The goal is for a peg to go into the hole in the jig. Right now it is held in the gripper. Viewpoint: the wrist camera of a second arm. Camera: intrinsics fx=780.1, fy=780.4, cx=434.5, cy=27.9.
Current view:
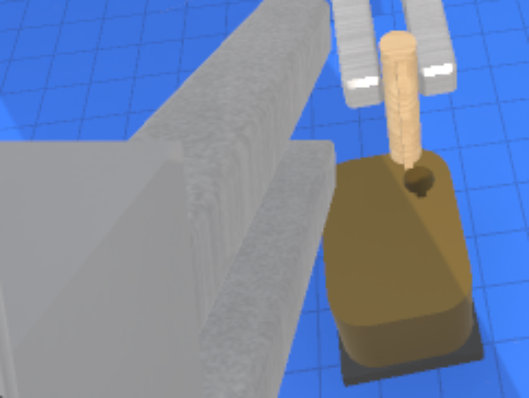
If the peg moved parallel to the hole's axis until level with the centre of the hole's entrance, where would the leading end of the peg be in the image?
(410, 185)
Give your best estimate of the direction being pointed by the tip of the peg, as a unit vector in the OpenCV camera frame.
[0.02, 0.69, 0.73]
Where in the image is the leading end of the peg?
(405, 151)
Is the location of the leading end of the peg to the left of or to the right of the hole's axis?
left
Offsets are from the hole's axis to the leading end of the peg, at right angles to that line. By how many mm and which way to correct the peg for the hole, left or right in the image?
3 mm right
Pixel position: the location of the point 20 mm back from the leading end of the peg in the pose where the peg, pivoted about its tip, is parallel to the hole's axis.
(400, 113)
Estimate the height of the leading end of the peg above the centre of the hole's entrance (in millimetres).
21
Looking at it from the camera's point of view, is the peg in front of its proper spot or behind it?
front
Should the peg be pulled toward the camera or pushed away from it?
pushed
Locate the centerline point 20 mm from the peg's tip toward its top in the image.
(402, 112)
